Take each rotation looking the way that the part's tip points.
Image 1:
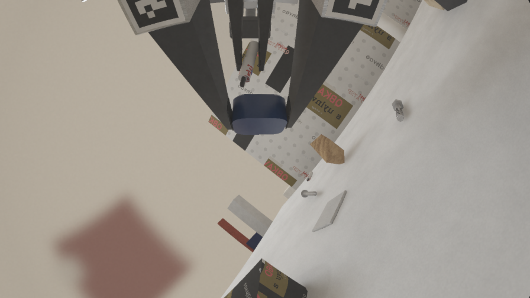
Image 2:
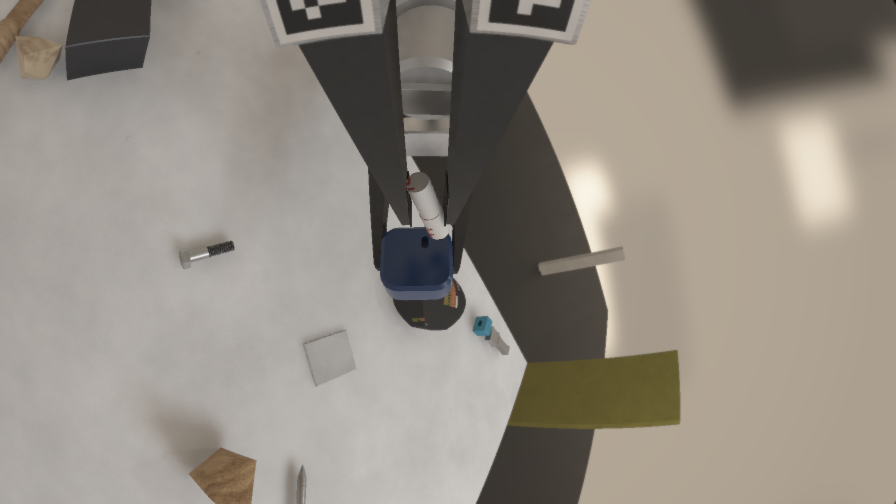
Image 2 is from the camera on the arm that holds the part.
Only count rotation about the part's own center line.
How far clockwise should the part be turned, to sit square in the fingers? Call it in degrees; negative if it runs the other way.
-1
